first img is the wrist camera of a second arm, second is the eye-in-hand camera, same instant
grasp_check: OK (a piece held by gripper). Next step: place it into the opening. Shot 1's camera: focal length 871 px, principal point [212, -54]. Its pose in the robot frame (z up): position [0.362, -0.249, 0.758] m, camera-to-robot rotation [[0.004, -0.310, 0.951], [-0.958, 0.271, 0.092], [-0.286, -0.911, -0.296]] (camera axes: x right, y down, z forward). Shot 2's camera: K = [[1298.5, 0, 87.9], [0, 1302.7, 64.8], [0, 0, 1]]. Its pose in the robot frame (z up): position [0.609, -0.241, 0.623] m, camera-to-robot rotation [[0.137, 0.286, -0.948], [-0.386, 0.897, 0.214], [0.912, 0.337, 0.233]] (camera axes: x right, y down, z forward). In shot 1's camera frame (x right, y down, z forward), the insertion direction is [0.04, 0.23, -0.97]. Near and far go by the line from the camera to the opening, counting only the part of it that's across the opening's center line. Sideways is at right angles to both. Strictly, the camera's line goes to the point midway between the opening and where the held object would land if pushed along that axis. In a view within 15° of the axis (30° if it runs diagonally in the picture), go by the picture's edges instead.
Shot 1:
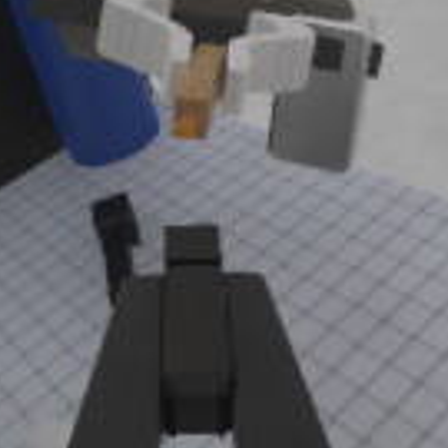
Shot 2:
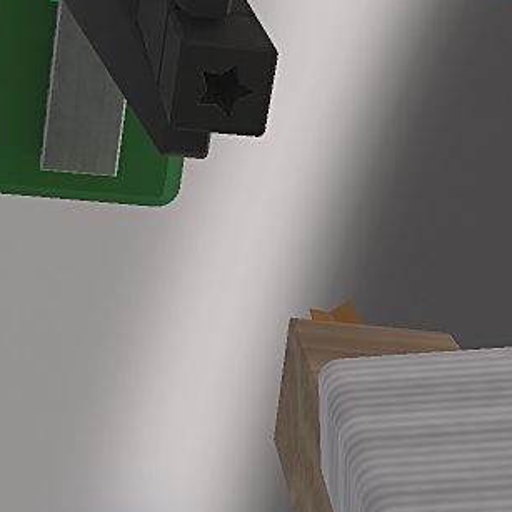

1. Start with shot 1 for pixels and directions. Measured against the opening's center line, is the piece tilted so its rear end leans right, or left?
right
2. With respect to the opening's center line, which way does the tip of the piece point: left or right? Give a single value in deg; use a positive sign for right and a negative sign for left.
-8.5
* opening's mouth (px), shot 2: [223, 90]
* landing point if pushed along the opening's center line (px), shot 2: [231, 100]
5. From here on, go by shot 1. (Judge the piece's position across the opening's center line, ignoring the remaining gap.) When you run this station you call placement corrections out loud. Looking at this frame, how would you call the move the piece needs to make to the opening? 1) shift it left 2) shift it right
2
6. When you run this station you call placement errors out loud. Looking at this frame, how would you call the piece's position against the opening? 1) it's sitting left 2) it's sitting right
1
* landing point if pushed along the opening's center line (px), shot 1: [186, 244]
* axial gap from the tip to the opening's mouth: 43.9 mm
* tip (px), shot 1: [184, 133]
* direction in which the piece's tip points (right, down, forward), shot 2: [0.01, -0.17, 0.99]
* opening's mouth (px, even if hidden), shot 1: [192, 248]
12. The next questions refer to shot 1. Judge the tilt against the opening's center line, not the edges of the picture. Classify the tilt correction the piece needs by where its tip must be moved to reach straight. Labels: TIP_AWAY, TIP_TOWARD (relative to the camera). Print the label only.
TIP_AWAY
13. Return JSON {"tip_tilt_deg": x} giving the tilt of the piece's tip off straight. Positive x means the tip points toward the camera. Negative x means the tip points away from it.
{"tip_tilt_deg": 4.7}
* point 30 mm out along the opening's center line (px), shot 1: [189, 166]
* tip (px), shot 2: [333, 328]
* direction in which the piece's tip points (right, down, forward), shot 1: [-0.11, 0.15, -0.98]
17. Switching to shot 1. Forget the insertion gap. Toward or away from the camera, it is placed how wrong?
Too much toward the camera
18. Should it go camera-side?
No.
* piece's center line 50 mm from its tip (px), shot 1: [209, 68]
